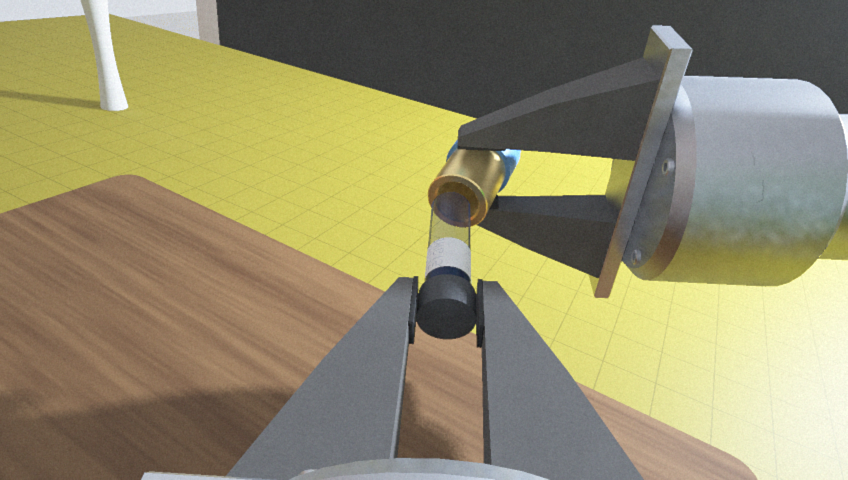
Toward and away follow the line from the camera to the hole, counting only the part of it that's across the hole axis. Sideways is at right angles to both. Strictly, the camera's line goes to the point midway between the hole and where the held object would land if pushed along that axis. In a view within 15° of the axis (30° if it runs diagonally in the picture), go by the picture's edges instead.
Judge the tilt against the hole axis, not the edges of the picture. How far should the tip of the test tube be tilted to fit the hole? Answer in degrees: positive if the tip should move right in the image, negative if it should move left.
+17°
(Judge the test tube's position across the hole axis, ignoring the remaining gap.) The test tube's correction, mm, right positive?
0.8 mm
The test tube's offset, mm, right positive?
-0.8 mm
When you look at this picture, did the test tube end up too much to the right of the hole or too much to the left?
left
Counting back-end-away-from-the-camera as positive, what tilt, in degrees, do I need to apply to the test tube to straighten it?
8 degrees
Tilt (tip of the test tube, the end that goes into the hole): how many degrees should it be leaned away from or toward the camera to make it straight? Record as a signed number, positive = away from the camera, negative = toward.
-8°
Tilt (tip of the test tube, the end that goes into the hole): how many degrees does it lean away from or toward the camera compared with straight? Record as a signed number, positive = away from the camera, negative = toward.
8°
